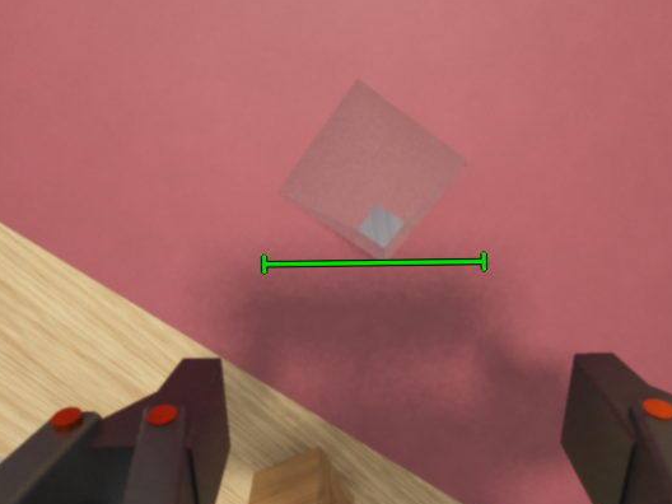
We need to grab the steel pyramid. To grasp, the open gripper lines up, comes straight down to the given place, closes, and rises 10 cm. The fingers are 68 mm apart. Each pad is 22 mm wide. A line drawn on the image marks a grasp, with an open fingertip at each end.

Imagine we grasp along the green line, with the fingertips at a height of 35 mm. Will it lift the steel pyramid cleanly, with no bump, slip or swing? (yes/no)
no
